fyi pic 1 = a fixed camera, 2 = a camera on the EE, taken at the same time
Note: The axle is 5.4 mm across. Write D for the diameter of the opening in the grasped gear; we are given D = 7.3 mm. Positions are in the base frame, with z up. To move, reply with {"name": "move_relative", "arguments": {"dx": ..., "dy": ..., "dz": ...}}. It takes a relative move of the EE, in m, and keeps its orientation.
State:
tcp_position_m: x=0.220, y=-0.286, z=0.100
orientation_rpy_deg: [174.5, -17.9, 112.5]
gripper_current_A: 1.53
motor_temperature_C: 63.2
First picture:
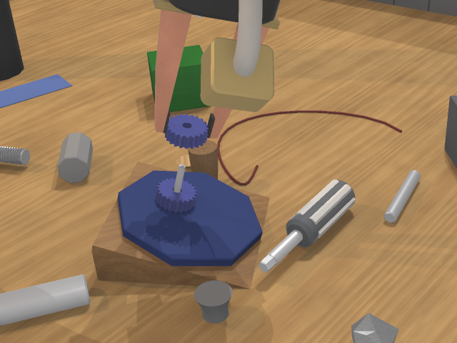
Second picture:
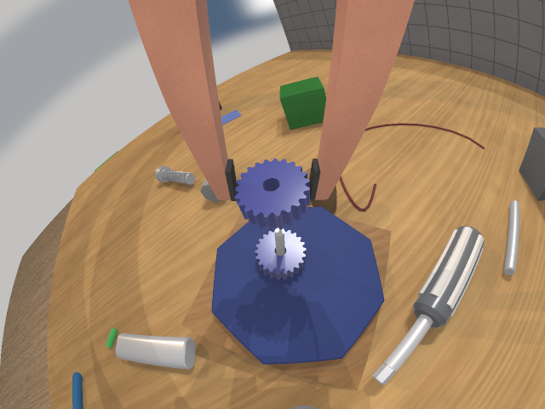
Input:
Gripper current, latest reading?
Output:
1.53 A

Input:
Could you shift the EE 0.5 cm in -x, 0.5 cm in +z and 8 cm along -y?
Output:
{"name": "move_relative", "arguments": {"dx": -0.005, "dy": -0.080, "dz": 0.005}}
